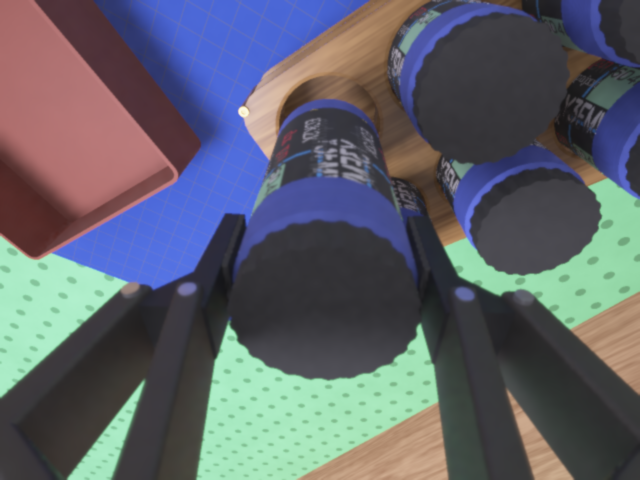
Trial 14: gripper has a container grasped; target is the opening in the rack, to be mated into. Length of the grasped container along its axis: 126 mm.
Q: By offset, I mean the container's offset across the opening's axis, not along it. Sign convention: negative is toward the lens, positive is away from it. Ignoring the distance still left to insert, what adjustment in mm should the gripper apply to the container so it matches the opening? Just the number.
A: -5.8
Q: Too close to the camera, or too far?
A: Too far.
